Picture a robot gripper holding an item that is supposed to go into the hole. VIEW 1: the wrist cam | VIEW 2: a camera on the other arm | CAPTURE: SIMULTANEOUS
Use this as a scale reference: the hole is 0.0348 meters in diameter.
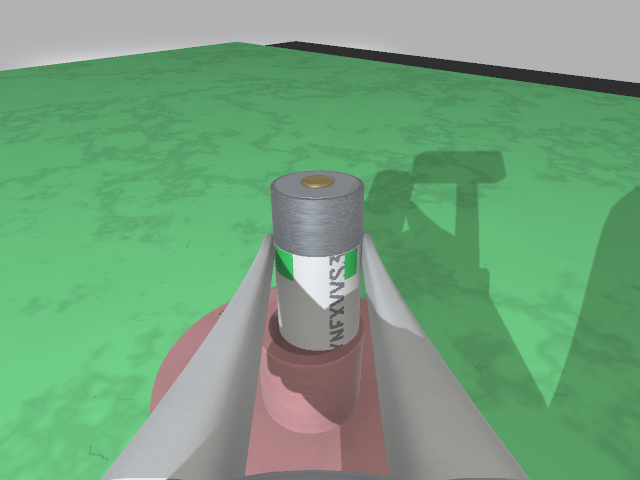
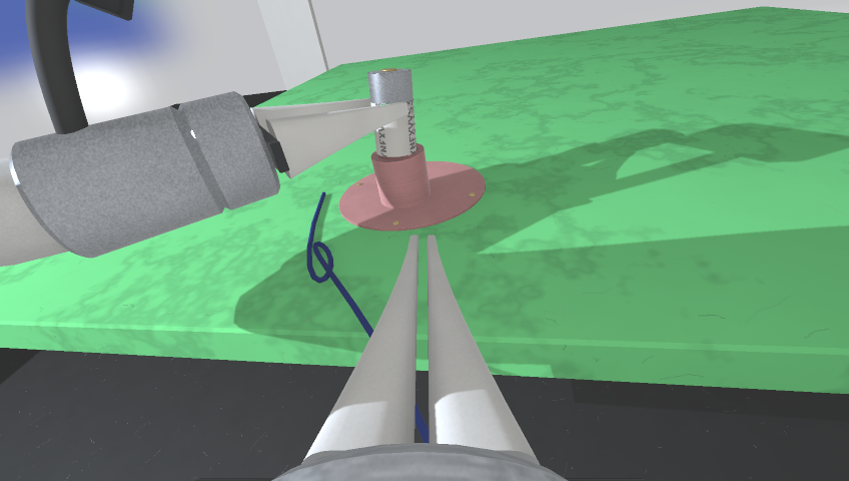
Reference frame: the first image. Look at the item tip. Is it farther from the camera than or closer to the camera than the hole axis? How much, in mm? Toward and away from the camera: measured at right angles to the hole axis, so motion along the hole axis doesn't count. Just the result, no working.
2.4 mm closer
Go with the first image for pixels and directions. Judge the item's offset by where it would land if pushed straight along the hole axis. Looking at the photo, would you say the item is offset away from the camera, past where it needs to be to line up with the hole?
No
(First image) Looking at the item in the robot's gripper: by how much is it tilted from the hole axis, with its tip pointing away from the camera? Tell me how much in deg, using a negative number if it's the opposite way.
-6
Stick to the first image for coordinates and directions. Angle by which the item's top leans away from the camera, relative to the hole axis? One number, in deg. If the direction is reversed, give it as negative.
6
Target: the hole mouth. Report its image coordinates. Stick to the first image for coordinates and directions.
(309,323)
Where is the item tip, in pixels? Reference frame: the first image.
(319,324)
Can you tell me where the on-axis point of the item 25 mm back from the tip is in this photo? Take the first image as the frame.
(318,272)
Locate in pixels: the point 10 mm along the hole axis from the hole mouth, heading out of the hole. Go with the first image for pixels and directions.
(309,305)
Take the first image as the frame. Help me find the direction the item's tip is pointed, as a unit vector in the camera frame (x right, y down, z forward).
[0.01, 0.90, 0.43]
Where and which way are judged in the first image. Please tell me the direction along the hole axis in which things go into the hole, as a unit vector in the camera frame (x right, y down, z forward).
[0.00, 0.85, 0.53]
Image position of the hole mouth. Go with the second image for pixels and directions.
(397,151)
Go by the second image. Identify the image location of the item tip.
(396,151)
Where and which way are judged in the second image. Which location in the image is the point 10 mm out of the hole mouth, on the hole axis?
(395,140)
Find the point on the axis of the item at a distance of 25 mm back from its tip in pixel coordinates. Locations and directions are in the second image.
(393,120)
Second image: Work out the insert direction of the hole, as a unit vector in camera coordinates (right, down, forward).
[0.14, 0.83, 0.54]
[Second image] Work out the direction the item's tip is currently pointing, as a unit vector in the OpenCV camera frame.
[0.05, 0.87, 0.49]
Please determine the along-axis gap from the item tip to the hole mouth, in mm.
1.8
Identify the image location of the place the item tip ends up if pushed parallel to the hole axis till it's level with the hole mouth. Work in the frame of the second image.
(397,153)
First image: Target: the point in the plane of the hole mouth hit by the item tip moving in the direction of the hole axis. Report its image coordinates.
(319,327)
